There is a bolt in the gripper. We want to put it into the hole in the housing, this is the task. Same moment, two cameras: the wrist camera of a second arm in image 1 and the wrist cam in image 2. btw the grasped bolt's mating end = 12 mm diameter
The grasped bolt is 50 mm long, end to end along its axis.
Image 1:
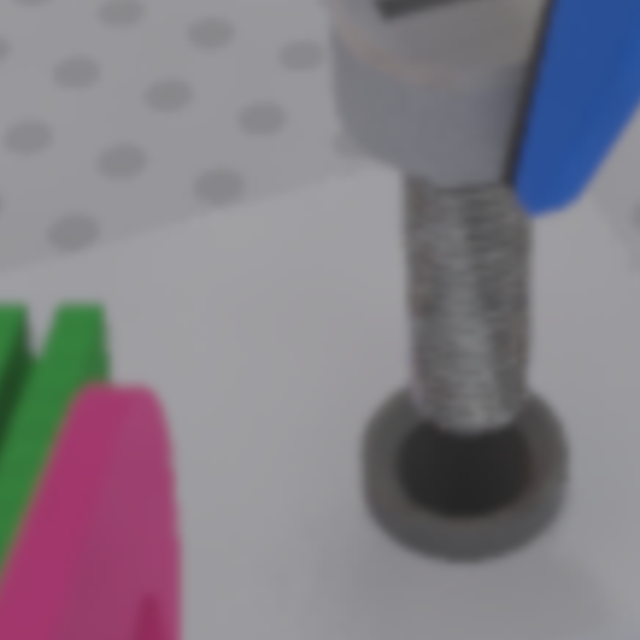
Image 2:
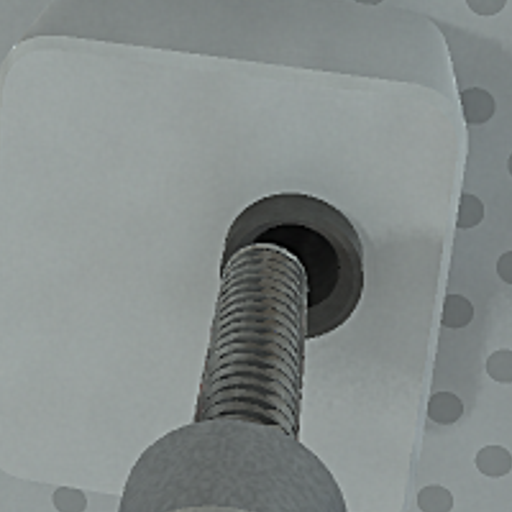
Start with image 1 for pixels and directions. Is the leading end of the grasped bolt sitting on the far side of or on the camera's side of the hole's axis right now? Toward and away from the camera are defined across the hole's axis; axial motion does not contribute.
far side
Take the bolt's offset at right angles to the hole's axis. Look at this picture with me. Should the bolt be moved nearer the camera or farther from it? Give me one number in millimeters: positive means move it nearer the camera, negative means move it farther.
+4 mm
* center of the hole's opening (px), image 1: (464, 450)
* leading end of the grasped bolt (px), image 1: (468, 387)
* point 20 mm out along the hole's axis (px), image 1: (463, 310)
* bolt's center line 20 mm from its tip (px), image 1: (468, 242)
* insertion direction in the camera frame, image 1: [-0.02, 0.72, 0.69]
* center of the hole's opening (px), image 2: (291, 275)
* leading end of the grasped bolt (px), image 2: (265, 280)
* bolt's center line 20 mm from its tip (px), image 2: (251, 385)
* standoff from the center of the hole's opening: 5 mm
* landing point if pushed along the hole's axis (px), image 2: (268, 259)
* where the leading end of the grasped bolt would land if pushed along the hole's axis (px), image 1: (469, 417)
